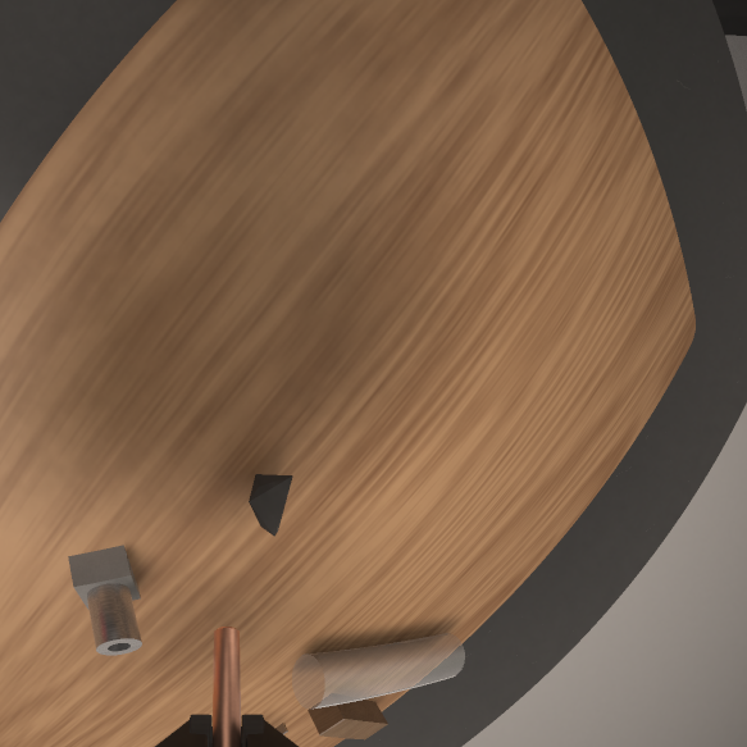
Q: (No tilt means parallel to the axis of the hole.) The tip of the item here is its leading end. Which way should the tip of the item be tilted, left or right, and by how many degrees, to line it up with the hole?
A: Left, 17 degrees
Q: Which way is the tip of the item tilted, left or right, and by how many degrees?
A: Right, 17 degrees
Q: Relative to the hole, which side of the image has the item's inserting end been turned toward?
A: Right
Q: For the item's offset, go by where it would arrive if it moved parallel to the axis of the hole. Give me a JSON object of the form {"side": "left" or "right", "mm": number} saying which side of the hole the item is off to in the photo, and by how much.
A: {"side": "right", "mm": 32.4}
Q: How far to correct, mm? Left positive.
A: 32.4 mm
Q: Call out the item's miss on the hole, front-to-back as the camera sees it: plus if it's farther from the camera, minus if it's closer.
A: -23.4 mm
